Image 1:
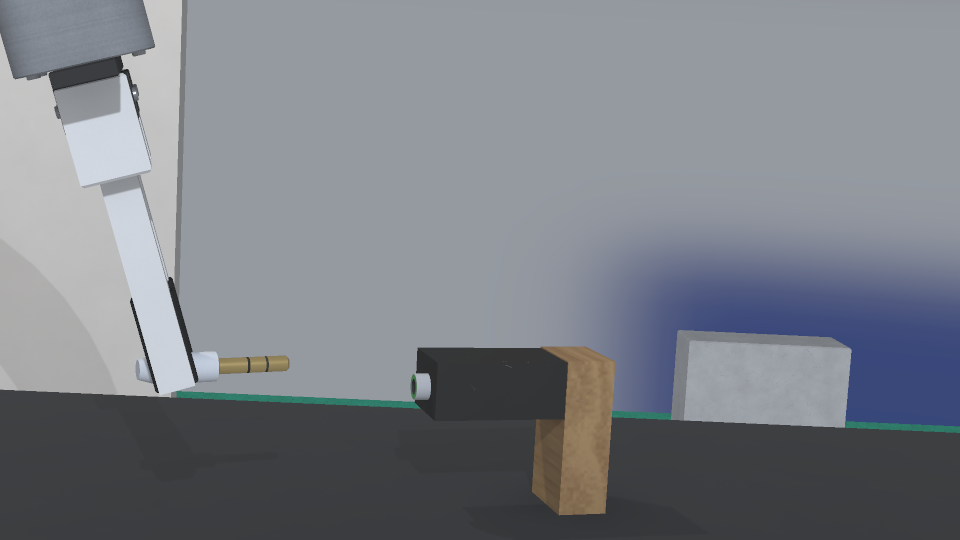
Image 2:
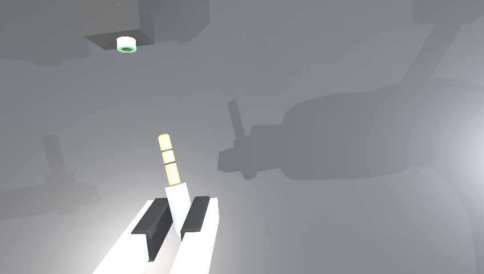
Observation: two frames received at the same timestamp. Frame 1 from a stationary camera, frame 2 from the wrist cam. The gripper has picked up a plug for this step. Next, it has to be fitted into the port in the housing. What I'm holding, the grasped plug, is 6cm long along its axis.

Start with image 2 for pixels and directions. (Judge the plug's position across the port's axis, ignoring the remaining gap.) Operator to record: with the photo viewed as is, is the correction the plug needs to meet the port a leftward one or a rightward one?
Leftward

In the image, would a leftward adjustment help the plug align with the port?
Yes

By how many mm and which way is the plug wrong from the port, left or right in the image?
17 mm right

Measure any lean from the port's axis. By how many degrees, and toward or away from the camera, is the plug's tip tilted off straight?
3 degrees, away from the camera.

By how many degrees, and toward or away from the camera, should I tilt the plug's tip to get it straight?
3 degrees, toward the camera.

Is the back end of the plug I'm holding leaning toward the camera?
Yes.

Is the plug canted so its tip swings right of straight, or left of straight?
Left

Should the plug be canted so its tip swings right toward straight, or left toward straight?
Right

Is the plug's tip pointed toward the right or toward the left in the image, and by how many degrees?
Toward the left, 9°

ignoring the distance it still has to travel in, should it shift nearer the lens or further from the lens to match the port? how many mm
further from the lens, 23 mm
